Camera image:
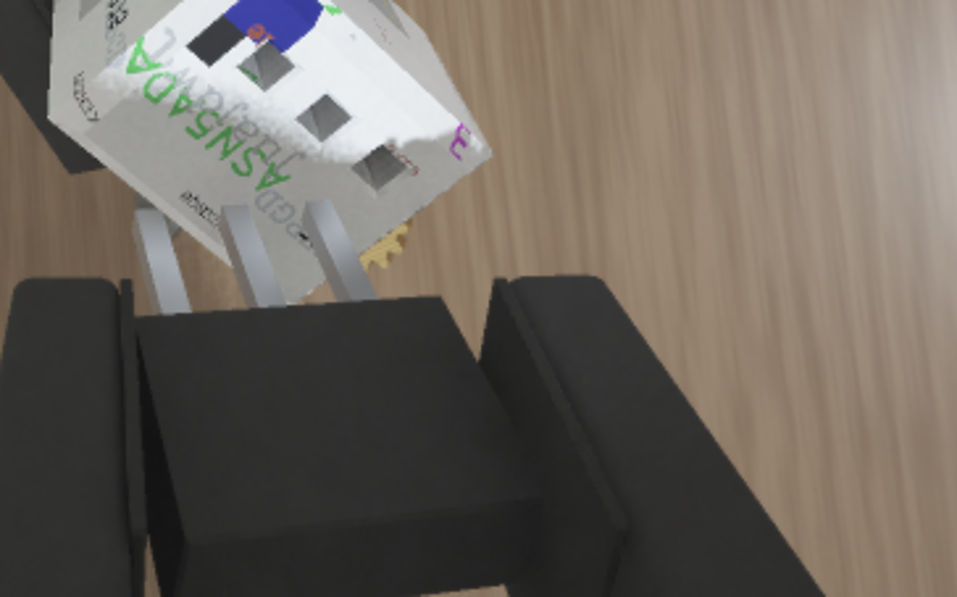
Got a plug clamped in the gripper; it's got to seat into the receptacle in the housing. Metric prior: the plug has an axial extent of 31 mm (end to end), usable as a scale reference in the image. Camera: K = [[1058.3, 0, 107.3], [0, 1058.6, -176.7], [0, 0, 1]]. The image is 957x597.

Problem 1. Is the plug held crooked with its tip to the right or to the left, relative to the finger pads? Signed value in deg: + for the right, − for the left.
-8.7
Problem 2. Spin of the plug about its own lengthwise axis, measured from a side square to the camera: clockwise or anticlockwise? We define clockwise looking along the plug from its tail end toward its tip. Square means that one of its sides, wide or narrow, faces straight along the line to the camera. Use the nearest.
Clockwise
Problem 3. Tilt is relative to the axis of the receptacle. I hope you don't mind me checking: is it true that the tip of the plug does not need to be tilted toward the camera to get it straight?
Yes
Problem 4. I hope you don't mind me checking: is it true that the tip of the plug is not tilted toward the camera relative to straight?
No
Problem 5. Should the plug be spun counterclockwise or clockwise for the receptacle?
Clockwise
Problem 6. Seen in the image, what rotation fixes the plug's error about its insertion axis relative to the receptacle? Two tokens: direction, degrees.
clockwise 39.3
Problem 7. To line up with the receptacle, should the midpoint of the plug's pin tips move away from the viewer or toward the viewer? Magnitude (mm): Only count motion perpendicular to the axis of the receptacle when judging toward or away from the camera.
4 mm toward
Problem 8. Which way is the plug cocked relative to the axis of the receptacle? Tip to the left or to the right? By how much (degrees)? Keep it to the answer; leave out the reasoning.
7.2° left
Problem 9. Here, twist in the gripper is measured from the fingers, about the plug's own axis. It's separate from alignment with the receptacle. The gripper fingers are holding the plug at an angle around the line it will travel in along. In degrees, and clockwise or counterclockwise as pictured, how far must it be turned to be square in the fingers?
5.1 degrees, counterclockwise
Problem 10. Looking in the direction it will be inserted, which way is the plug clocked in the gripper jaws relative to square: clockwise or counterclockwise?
Clockwise
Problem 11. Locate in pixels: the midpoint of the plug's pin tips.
(232, 215)
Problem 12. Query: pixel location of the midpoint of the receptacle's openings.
(324, 121)
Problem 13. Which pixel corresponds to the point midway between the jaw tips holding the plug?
(303, 374)
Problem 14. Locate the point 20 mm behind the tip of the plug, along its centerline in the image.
(307, 417)
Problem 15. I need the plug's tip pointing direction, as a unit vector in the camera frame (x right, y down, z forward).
[-0.17, -0.41, 0.89]
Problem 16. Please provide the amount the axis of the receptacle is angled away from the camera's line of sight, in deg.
38.0
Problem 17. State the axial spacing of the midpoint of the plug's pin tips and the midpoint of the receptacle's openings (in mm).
4
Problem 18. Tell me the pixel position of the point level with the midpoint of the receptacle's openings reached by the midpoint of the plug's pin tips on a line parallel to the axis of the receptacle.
(226, 183)
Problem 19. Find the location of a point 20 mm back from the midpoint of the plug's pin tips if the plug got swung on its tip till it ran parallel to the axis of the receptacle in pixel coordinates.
(268, 405)
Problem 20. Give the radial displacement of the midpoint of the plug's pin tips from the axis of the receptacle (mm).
11
